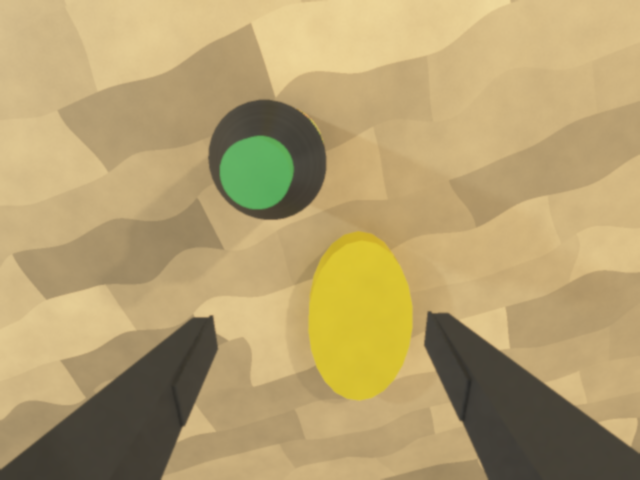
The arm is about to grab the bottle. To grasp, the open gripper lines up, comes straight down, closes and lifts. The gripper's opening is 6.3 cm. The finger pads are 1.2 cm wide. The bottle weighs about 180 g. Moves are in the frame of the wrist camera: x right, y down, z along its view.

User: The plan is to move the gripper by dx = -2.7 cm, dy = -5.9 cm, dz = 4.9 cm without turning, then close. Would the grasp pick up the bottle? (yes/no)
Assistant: yes

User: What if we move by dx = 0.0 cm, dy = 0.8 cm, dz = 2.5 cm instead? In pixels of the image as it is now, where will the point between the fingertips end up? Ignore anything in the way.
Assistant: [320, 334]

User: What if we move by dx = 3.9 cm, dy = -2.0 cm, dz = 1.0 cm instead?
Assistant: [439, 262]

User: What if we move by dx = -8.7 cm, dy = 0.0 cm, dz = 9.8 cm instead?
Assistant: [175, 285]

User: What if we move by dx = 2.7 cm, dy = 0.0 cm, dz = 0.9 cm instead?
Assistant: [401, 322]

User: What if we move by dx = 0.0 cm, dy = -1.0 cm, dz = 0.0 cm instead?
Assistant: [320, 295]

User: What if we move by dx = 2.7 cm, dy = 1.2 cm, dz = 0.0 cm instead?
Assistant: [408, 370]

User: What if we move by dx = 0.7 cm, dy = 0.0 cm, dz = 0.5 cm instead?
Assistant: [342, 325]

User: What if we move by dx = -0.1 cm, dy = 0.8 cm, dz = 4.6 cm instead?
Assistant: [317, 320]
